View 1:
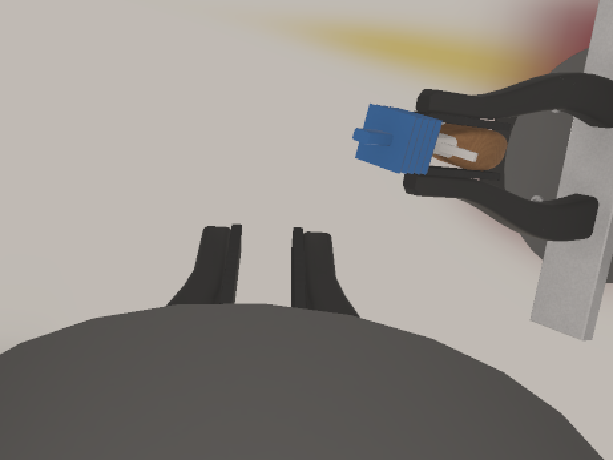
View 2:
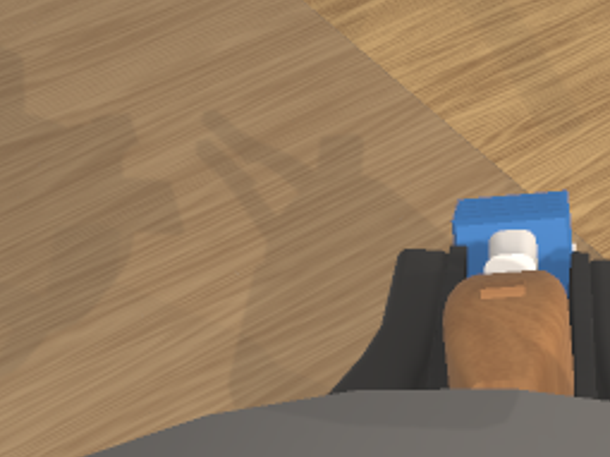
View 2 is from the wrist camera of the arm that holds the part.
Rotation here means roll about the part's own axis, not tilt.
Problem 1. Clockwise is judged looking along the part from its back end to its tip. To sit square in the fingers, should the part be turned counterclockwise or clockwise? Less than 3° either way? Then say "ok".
clockwise
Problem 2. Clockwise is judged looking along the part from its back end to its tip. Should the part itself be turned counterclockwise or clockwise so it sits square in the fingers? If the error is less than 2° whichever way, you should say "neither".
clockwise
